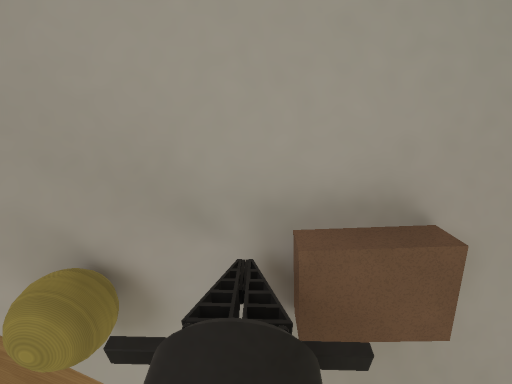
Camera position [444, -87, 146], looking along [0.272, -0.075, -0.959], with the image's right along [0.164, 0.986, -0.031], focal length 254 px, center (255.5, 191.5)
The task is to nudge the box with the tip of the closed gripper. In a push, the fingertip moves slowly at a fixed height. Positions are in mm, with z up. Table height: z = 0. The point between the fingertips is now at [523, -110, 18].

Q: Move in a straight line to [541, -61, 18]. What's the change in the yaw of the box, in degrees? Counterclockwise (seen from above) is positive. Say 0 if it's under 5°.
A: 0

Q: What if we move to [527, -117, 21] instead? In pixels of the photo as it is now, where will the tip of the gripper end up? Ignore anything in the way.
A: [234, 276]

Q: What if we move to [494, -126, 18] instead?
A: [208, 224]

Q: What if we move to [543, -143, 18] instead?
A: [196, 300]

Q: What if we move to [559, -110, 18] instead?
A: [255, 316]

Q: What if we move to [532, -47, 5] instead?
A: [349, 253]
